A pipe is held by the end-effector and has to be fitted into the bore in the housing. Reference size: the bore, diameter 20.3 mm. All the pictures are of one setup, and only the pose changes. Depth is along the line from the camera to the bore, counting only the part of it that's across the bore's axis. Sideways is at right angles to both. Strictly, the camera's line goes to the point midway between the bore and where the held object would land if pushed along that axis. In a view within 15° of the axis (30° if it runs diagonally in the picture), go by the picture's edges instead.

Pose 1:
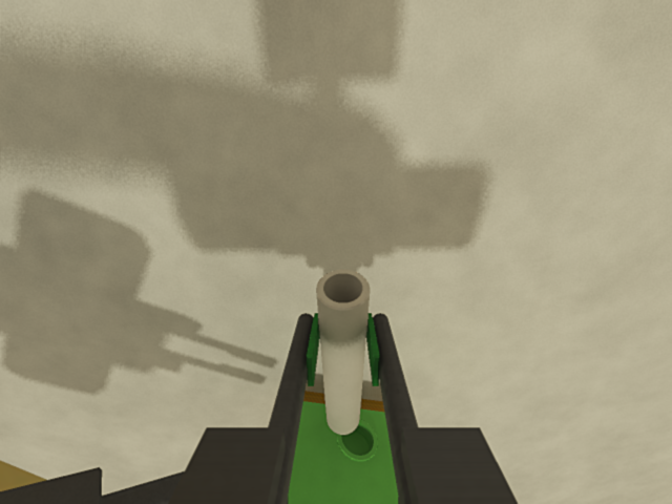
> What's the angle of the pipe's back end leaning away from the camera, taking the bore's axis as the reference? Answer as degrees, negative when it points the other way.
-17

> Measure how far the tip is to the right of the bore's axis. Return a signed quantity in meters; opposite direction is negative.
-0.0128
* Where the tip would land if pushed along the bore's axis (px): (337, 429)
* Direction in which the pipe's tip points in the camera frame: [0.00, 0.74, 0.67]

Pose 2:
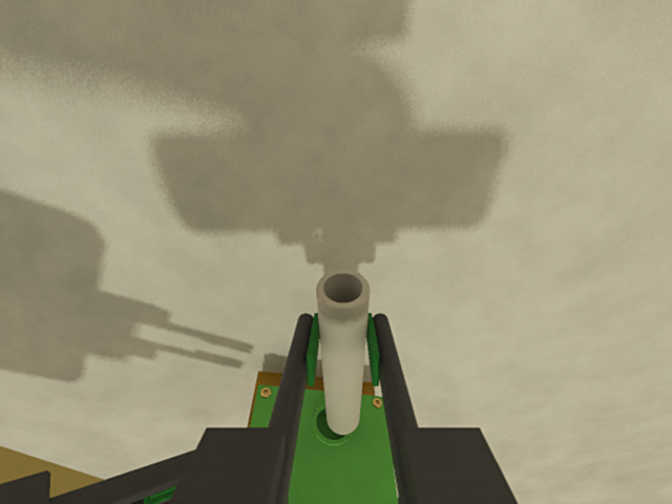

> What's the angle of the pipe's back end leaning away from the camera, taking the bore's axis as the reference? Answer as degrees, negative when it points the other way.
-11

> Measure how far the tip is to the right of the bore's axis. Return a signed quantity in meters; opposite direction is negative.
0.0042

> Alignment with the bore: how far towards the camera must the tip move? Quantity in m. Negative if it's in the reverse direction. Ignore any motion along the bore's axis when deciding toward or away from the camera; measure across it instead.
0.0019
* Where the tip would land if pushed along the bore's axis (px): (340, 422)
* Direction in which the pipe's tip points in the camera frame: [0.00, 0.74, 0.67]

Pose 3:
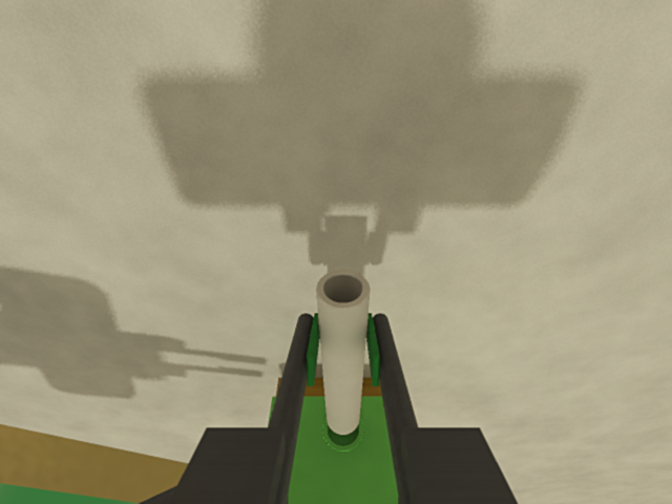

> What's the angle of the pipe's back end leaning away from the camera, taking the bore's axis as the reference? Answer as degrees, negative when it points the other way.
0

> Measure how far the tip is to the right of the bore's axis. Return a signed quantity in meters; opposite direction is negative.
0.0000

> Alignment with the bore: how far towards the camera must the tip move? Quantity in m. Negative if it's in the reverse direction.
0.0000
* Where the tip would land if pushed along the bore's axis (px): (343, 428)
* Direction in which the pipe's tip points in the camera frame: [0.00, 0.74, 0.67]
